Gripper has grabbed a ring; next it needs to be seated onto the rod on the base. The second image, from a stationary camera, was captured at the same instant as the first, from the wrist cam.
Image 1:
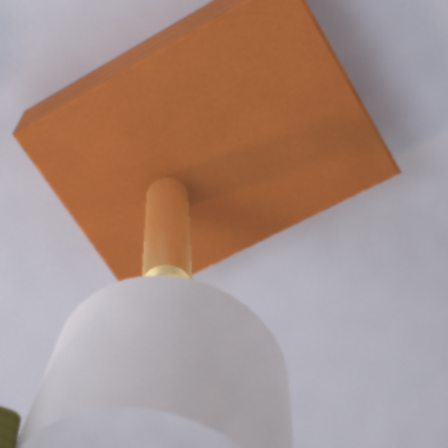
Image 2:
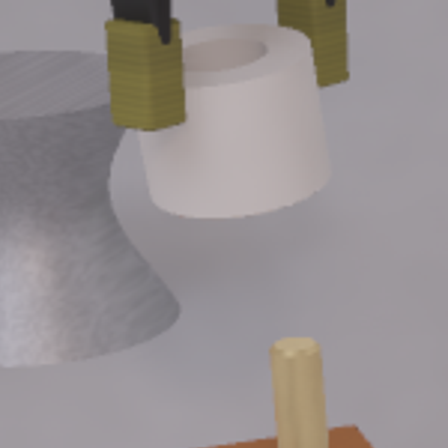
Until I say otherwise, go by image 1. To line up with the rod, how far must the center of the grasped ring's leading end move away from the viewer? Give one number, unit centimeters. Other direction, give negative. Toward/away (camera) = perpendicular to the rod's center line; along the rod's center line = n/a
0.64
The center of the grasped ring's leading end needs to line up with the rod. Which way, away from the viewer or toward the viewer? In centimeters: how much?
0.64 cm away
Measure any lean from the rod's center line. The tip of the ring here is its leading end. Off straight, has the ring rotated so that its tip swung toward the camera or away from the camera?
Away from the camera
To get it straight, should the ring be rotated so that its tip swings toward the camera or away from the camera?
Toward the camera
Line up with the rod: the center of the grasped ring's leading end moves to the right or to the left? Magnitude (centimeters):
0.03 cm left
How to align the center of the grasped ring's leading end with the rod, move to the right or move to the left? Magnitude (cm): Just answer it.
0.03 cm left
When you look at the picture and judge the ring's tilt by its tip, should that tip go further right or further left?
The tip should go further left.
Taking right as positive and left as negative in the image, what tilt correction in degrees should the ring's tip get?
-6°
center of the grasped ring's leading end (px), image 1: (169, 376)
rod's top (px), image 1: (166, 290)
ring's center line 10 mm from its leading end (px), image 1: (158, 442)
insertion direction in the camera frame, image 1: [0.06, -0.33, 0.94]
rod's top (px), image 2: (294, 343)
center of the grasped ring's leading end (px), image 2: (241, 184)
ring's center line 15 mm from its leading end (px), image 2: (224, 90)
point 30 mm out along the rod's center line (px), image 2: (279, 156)
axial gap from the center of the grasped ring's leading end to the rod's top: 2.53 cm
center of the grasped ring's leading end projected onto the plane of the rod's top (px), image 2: (255, 341)
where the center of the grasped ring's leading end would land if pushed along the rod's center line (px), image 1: (169, 254)
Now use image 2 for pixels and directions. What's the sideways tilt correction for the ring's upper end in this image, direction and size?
Right, 5°
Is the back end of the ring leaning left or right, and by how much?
Left, 5°
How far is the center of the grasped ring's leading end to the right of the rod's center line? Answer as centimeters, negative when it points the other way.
-0.60
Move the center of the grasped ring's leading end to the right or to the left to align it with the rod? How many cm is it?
0.60 cm right
